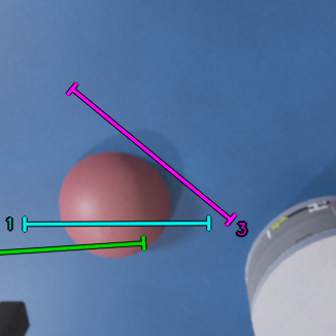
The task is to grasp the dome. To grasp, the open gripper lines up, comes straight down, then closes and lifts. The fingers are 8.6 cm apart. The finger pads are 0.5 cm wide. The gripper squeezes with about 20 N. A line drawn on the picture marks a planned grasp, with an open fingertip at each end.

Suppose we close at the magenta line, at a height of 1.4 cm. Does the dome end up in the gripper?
No
